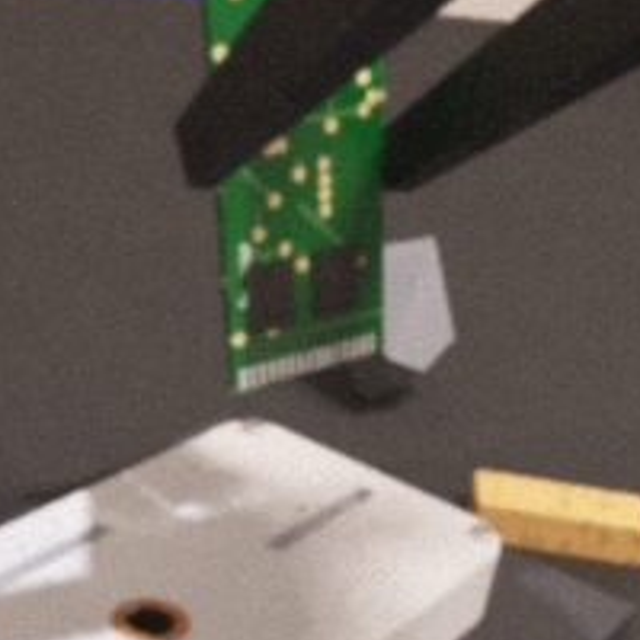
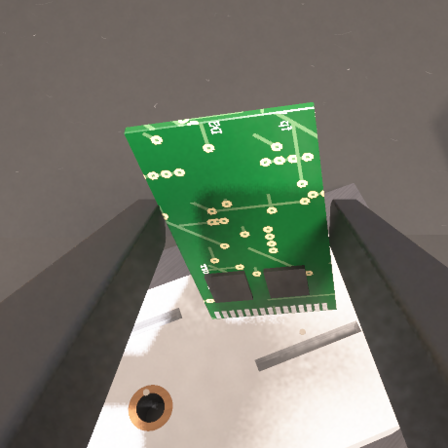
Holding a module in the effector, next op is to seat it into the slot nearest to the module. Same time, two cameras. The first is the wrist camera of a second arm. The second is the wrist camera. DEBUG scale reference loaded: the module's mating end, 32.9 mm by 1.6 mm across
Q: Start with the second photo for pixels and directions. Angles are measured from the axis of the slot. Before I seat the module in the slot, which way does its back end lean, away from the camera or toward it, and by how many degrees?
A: Away from the camera, by 8 degrees.

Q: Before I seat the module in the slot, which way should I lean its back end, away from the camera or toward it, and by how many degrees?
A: Toward the camera, by 8 degrees.

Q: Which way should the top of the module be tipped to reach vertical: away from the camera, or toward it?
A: toward

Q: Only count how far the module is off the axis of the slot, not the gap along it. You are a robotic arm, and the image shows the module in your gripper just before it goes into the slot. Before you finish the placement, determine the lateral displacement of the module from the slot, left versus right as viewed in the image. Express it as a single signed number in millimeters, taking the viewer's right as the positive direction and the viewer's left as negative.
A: -10 mm

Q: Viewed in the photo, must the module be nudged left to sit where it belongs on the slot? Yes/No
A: No

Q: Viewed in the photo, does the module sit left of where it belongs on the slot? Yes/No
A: Yes

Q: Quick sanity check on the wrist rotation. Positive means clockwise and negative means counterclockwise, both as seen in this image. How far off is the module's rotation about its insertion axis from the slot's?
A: 20°

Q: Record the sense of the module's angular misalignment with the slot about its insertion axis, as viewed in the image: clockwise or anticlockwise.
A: clockwise

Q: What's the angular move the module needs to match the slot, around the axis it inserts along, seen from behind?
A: 20 degrees counterclockwise

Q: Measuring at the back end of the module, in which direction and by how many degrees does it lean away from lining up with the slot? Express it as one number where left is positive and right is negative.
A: +8°

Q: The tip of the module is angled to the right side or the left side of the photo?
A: It is angled to the right side.

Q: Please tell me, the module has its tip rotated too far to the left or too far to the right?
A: Too far to the right.

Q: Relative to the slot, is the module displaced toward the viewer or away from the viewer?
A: Toward the viewer

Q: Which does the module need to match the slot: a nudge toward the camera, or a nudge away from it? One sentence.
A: It needs a nudge away from the camera.
